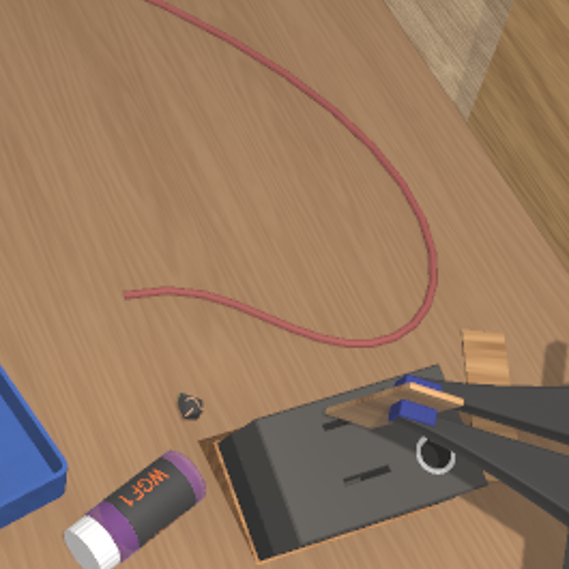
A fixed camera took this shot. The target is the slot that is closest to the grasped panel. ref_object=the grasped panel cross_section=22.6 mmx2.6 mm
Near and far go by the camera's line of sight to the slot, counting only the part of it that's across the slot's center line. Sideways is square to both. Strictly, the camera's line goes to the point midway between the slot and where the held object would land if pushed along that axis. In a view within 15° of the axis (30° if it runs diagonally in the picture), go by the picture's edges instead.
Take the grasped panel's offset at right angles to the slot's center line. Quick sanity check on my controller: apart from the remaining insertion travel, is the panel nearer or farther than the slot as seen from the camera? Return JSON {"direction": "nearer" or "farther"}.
{"direction": "nearer"}
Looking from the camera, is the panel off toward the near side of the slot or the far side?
Near side
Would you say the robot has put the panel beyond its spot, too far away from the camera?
No
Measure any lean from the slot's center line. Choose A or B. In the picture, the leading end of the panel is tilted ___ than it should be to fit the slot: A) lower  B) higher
B
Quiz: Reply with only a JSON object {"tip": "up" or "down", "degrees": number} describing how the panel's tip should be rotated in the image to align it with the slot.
{"tip": "down", "degrees": 5}
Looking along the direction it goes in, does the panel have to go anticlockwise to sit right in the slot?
Yes
